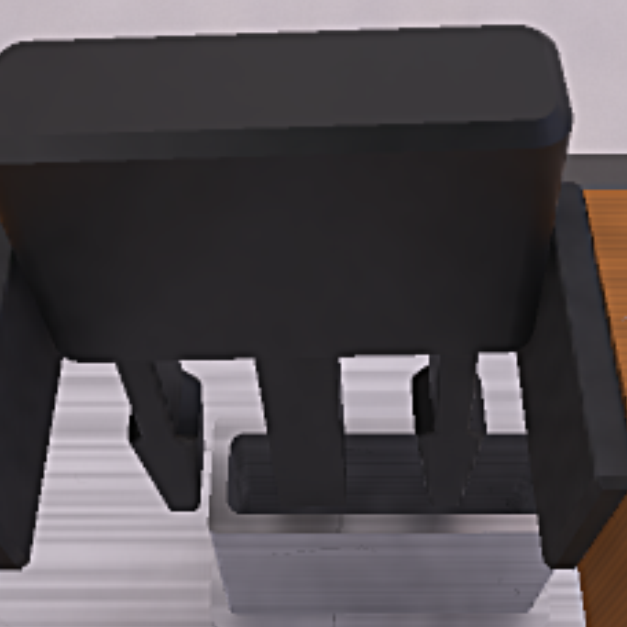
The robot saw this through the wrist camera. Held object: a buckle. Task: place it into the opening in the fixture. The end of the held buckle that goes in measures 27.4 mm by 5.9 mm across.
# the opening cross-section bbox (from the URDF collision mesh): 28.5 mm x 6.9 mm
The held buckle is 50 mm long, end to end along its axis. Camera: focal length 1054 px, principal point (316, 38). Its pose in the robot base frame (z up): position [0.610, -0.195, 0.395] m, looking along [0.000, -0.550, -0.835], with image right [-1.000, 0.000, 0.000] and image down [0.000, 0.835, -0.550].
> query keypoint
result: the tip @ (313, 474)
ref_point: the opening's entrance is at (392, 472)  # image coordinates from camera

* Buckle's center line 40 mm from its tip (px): (280, 188)
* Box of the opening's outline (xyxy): [225, 432, 563, 514]
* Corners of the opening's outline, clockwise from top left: (230, 432), (551, 432), (563, 514), (225, 514)
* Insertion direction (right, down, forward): [0.00, 0.65, 0.76]
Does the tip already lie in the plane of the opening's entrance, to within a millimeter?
Yes
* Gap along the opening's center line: 1 mm
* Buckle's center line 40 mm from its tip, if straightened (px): (312, 233)
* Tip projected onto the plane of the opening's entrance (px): (314, 477)
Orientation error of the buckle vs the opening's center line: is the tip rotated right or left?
Right
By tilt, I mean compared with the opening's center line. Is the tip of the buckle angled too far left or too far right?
Too far right
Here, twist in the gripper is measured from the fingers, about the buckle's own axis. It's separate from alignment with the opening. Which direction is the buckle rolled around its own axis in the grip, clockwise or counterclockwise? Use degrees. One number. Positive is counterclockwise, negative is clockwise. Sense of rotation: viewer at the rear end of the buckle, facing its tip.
-0.1
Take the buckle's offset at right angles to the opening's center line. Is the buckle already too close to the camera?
Yes
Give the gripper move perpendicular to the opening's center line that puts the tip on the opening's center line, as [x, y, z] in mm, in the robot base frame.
[-6.8, -0.4, -0.1]
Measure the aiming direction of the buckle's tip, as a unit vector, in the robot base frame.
[-0.05, 0.21, -0.98]
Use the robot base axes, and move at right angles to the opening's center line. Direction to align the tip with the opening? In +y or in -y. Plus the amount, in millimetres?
0 mm
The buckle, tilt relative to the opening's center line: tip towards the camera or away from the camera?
Towards
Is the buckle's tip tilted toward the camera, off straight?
Yes.
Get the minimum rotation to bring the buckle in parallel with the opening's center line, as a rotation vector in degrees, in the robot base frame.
[-4, -3, 0]
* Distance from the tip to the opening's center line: 7 mm
